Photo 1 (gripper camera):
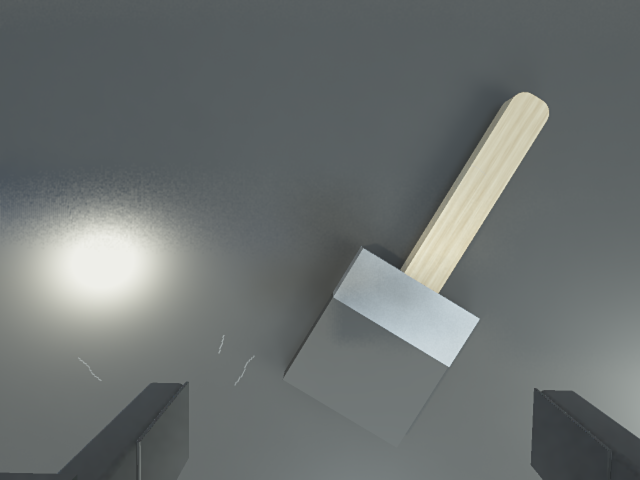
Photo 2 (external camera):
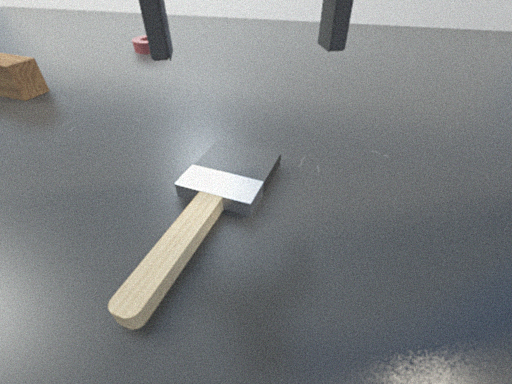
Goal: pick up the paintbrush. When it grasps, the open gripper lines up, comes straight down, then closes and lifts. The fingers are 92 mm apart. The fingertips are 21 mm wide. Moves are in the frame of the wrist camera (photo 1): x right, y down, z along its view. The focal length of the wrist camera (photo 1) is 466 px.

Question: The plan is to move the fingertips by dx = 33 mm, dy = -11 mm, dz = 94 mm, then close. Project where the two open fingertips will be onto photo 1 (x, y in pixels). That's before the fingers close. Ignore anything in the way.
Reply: [315, 319] and [511, 322]

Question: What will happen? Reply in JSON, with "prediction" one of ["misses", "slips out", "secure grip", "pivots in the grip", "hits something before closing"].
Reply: {"prediction": "hits something before closing"}
